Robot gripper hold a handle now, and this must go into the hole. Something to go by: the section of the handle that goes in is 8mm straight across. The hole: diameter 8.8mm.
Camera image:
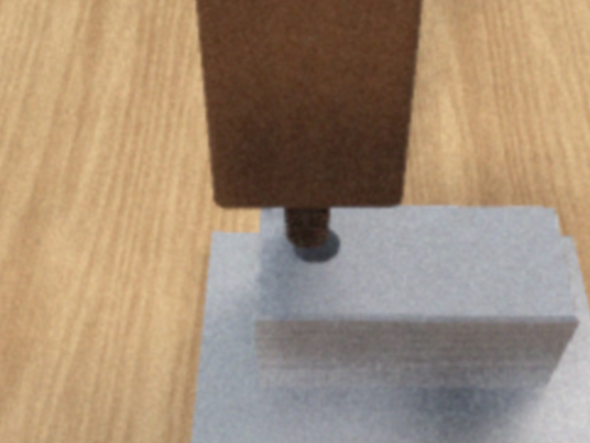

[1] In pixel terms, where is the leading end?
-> (307, 233)
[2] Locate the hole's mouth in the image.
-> (315, 243)
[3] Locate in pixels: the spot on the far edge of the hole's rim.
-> (315, 224)
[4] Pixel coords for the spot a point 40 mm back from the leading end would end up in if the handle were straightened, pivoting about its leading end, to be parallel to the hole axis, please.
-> (307, 50)
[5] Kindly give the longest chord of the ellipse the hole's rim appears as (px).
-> 49 px
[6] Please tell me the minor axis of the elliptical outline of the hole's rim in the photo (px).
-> 39 px
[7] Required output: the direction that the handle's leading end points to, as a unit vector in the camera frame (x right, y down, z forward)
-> [-0.05, 0.62, 0.78]
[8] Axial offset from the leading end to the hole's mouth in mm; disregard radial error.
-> 2.8 mm
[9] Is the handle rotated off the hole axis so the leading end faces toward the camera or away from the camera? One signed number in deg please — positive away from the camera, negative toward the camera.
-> -3.0
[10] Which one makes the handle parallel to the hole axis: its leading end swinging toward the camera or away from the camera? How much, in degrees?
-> Away, 3.0°
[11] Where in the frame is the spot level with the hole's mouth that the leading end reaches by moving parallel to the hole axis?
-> (307, 242)
